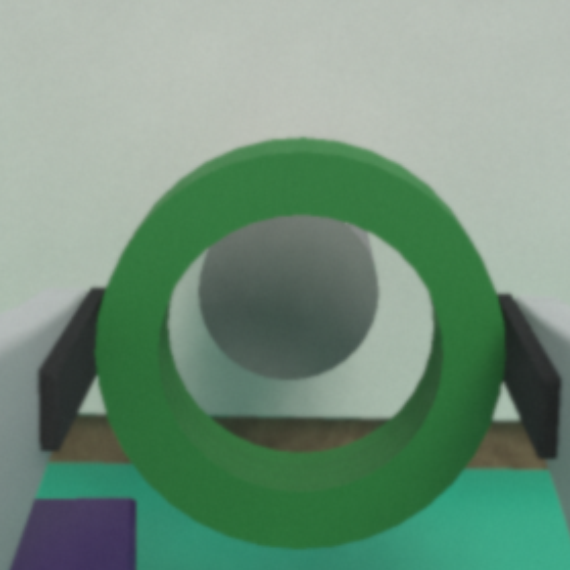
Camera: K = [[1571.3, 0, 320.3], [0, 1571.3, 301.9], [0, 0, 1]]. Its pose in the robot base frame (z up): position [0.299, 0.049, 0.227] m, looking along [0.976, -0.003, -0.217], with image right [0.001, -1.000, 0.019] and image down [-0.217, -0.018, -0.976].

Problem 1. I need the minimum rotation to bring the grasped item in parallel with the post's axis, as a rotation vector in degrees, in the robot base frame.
[0, 0, 0]
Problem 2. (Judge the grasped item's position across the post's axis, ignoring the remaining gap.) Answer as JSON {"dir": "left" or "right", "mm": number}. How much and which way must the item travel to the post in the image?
{"dir": "left", "mm": 1.4}
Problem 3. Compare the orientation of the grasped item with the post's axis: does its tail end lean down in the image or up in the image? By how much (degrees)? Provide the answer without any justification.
0°
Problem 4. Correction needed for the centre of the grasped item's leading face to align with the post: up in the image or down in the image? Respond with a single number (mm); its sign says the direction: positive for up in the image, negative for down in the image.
-0.5
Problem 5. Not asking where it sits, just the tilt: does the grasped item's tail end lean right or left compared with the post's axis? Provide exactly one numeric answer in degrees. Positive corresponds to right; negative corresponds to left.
0
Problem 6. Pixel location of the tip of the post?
[288, 293]
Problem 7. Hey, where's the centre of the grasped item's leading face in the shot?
[301, 326]
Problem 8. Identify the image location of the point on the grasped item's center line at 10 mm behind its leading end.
[300, 351]
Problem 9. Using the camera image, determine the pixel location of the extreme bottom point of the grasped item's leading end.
[301, 506]
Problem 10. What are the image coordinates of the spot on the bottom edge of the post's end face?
[289, 380]
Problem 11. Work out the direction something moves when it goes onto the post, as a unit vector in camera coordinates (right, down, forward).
[-0.01, -0.22, 0.98]
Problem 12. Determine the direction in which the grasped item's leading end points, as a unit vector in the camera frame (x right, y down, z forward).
[-0.01, -0.22, 0.98]
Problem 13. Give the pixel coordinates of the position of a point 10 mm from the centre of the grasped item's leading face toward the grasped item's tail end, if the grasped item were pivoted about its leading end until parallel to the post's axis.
[300, 351]
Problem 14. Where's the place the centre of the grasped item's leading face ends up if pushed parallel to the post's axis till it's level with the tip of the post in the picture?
[301, 288]
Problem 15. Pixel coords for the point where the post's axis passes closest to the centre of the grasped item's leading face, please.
[286, 331]
